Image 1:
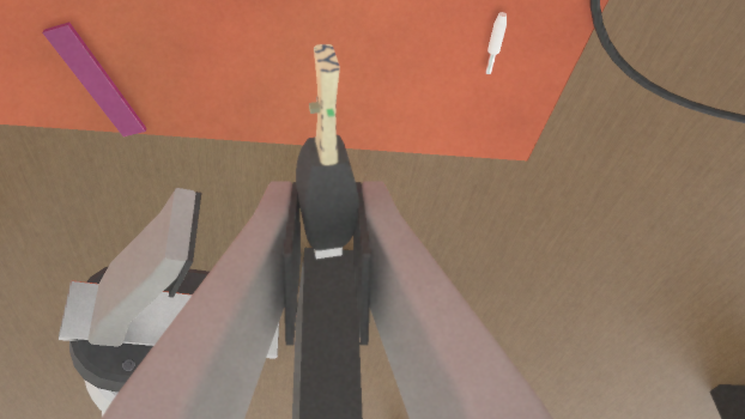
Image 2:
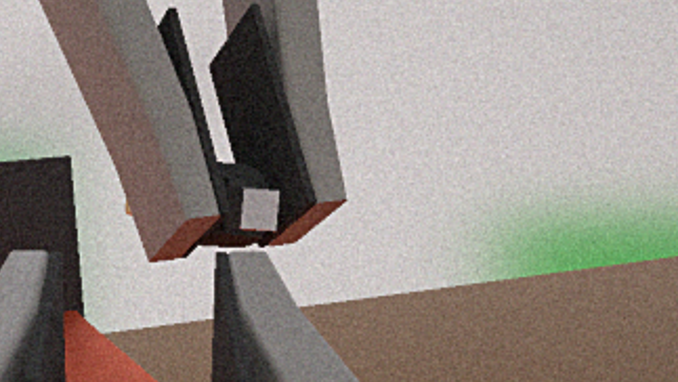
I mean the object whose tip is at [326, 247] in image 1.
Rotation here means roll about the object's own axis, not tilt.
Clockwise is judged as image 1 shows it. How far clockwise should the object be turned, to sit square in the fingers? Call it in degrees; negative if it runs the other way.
10
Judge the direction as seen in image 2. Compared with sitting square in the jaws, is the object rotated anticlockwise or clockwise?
Clockwise
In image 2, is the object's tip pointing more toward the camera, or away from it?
Toward
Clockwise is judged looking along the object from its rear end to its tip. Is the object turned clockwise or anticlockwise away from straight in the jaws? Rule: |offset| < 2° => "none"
Anticlockwise
